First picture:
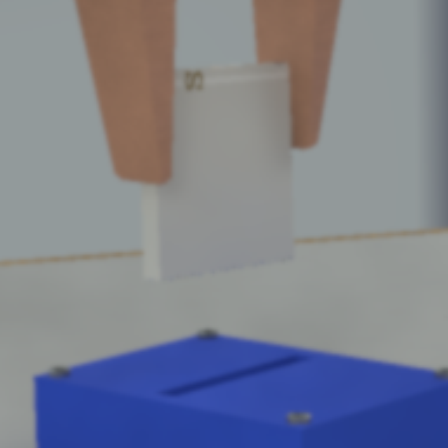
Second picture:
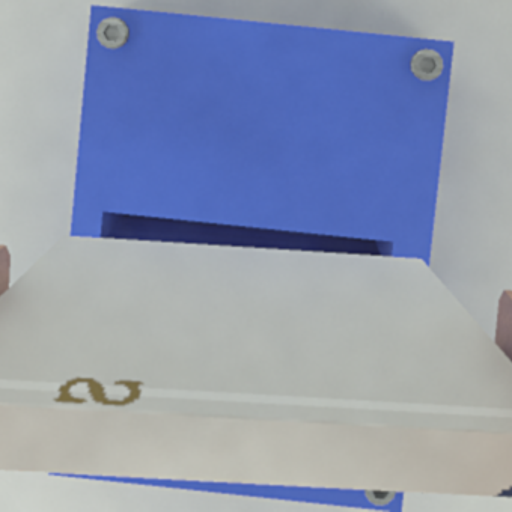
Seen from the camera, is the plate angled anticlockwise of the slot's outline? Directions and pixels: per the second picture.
Yes

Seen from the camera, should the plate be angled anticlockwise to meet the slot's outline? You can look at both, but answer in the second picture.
No

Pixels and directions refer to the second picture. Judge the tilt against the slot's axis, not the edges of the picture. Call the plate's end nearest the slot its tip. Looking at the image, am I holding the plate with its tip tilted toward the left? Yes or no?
Yes

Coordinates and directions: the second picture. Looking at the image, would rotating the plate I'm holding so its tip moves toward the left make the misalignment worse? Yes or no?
Yes

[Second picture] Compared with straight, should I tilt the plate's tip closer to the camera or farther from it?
Closer to the camera.

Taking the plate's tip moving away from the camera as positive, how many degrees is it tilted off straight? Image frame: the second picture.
3°

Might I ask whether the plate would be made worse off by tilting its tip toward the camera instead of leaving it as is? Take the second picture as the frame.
No

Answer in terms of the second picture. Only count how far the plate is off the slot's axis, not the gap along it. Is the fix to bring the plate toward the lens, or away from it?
Away from the lens, 5.5 mm.

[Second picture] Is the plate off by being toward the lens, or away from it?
Toward the lens, 5.5 mm.
